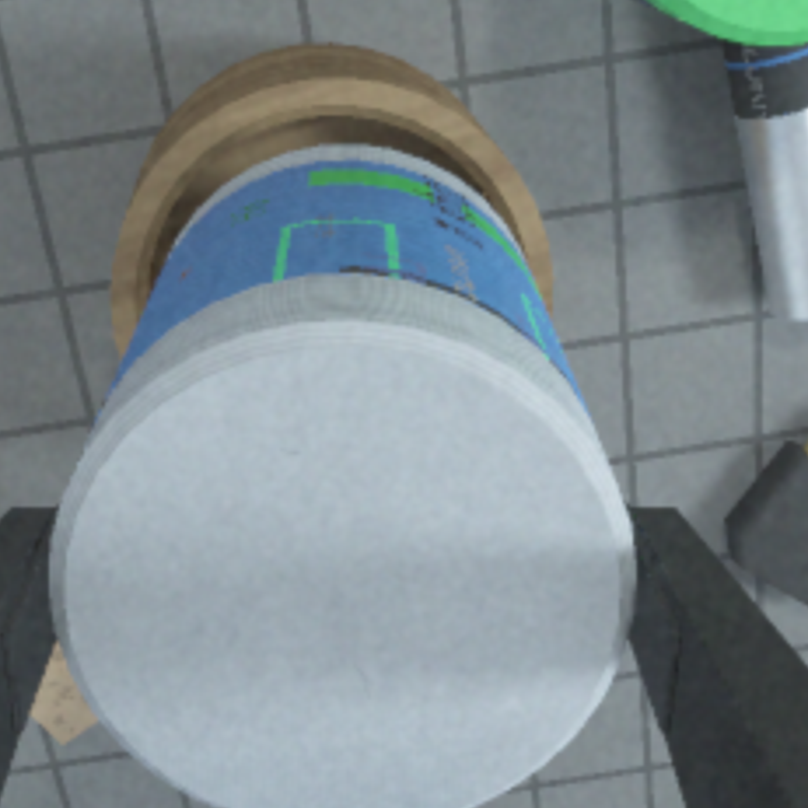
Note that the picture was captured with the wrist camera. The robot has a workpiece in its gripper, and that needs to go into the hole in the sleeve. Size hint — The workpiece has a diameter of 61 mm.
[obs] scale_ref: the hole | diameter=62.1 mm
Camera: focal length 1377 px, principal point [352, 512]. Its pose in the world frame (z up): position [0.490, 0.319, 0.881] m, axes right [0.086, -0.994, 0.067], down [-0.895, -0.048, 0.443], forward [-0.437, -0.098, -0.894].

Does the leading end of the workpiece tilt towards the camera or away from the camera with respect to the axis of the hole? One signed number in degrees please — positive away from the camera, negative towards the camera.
1

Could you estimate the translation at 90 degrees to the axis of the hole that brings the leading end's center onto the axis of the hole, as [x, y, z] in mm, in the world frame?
[0.7, 1.3, 0.0]

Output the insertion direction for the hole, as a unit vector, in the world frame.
[0.00, 0.00, -1.00]

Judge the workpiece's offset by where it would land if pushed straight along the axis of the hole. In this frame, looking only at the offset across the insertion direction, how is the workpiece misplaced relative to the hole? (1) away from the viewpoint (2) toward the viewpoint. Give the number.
1

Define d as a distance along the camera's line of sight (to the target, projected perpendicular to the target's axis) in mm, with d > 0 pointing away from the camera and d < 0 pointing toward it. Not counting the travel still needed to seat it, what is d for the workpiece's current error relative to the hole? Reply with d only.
1.0

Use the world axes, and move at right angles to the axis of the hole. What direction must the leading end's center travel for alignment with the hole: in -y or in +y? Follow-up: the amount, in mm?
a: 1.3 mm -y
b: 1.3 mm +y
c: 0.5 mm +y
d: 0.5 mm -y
b

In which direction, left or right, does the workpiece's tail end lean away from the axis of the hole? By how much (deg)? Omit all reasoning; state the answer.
Left, 4°
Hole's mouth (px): [334, 307]
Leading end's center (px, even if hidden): [346, 336]
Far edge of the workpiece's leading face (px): [375, 495]
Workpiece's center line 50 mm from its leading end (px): [344, 464]
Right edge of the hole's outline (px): [516, 273]
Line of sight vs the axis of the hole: 18°
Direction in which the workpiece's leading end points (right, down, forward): [0.00, -0.44, 0.90]
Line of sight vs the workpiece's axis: 19°
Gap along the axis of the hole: 12.4 mm
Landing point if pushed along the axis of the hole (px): [341, 311]
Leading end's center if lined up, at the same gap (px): [338, 331]
